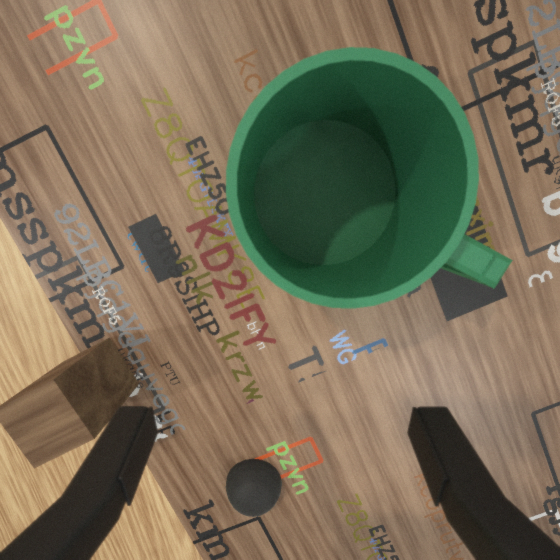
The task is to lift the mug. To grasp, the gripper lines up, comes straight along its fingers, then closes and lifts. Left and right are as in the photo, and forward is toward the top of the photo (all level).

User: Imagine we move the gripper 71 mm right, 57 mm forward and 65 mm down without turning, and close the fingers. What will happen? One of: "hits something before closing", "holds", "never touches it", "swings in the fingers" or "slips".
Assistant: holds
